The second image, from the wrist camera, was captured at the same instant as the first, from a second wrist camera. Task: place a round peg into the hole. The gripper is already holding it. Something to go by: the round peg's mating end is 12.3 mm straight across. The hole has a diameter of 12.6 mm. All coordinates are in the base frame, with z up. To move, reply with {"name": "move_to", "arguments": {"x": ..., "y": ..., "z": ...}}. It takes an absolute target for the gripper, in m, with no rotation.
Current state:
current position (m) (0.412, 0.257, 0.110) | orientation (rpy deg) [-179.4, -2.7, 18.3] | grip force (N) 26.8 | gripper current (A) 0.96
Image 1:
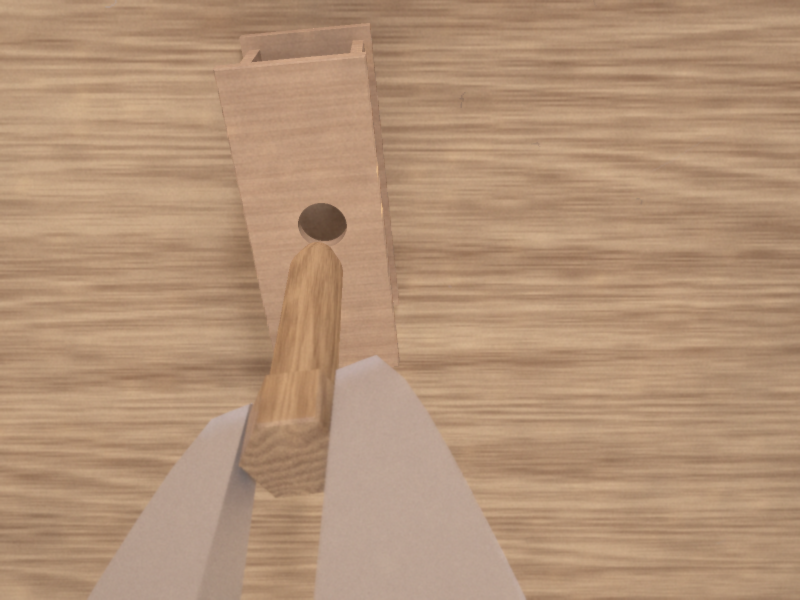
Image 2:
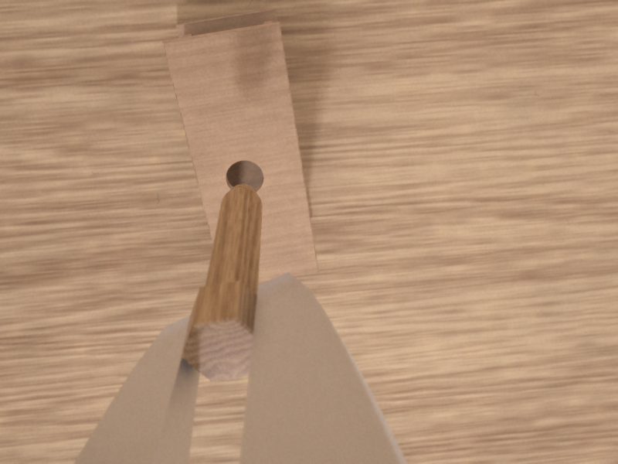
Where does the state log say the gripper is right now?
(0.412, 0.257, 0.110)
